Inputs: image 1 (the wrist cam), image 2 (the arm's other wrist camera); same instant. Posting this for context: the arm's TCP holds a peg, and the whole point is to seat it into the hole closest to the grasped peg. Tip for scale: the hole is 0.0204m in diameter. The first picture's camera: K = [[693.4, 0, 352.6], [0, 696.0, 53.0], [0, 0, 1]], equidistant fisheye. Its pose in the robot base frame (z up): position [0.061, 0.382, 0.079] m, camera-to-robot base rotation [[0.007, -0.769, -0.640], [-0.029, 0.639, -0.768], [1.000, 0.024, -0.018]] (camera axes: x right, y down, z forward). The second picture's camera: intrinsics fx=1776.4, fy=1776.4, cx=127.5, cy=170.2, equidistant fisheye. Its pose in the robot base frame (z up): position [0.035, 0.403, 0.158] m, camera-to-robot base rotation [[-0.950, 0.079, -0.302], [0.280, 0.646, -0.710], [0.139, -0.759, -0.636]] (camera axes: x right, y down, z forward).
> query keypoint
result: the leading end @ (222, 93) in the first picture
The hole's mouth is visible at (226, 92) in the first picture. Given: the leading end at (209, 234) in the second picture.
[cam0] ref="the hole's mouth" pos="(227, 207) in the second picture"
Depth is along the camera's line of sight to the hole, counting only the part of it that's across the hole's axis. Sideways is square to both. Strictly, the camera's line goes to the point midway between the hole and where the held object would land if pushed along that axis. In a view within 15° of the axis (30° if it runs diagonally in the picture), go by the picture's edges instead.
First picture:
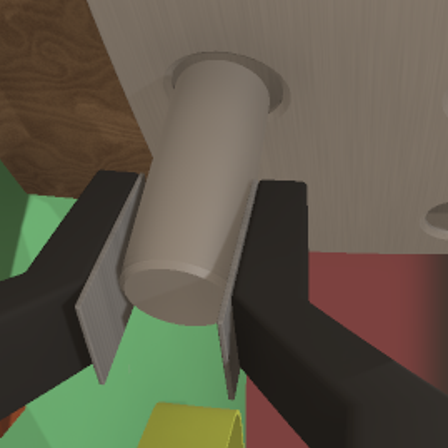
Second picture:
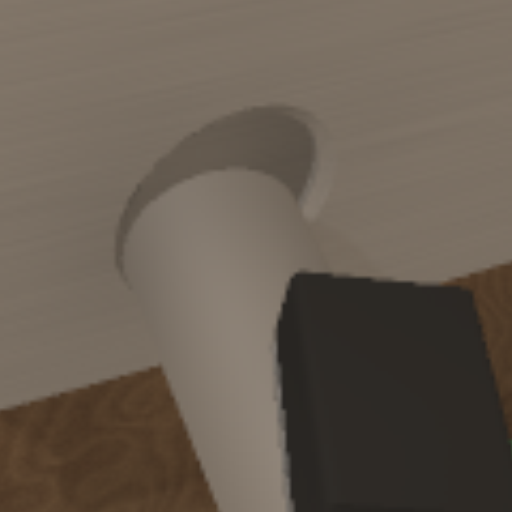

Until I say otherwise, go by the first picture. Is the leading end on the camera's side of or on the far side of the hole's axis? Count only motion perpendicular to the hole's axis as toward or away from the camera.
Camera's side

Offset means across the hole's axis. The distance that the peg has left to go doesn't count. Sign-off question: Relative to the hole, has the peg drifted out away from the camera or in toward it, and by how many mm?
In toward the camera, 3.7 mm

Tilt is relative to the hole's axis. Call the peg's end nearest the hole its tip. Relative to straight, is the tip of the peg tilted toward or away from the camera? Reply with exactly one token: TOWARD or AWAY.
AWAY

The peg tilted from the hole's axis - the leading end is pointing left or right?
Right

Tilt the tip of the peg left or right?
Left

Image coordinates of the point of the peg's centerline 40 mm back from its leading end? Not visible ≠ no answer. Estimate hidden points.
(178, 297)

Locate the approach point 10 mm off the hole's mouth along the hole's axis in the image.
(218, 140)

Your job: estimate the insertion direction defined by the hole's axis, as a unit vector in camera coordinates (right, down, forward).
[0.03, -0.78, 0.63]

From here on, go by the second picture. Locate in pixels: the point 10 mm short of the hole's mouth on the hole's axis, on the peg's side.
(284, 279)

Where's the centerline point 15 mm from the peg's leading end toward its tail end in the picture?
(263, 354)

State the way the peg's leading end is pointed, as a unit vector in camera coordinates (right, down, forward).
[-0.27, -0.64, 0.72]

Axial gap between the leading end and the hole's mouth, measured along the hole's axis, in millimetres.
2.9 mm

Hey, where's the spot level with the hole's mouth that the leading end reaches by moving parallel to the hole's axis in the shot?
(193, 213)

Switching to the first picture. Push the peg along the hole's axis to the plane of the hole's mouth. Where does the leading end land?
(225, 80)

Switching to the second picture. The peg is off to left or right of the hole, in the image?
Left
